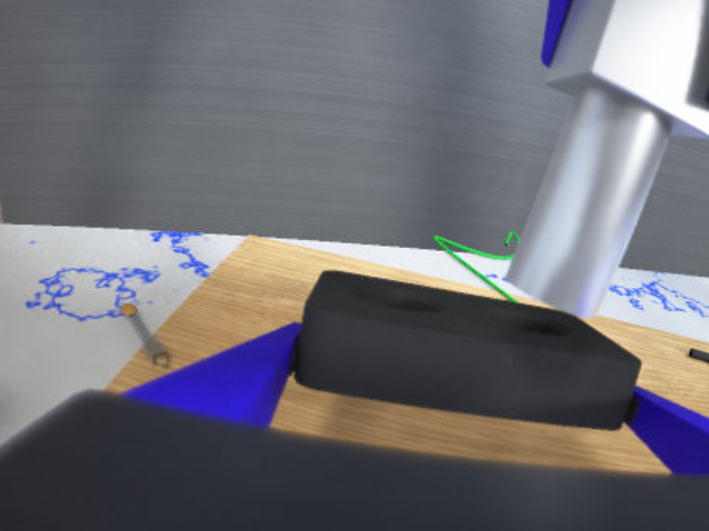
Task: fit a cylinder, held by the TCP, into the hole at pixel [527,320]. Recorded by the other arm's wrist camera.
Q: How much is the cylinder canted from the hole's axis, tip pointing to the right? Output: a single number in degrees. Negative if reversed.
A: -10
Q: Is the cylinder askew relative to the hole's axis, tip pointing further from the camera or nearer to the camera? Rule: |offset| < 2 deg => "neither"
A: Further
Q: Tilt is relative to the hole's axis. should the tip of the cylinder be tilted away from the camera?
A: no
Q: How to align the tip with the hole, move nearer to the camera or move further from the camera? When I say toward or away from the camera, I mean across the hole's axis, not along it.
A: Further
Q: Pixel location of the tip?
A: [550, 295]
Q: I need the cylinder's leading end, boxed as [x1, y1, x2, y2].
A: [505, 274, 595, 318]
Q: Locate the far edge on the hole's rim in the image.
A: [529, 314]
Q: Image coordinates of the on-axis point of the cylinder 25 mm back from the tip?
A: [591, 196]
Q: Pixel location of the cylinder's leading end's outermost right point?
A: [595, 315]
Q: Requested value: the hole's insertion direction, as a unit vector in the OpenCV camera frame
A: [-0.18, 0.97, 0.19]
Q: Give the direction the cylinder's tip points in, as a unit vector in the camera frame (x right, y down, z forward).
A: [-0.33, 0.90, 0.29]
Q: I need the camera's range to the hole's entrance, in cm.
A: 17.8 cm
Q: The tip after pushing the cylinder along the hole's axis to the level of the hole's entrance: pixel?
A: [534, 362]
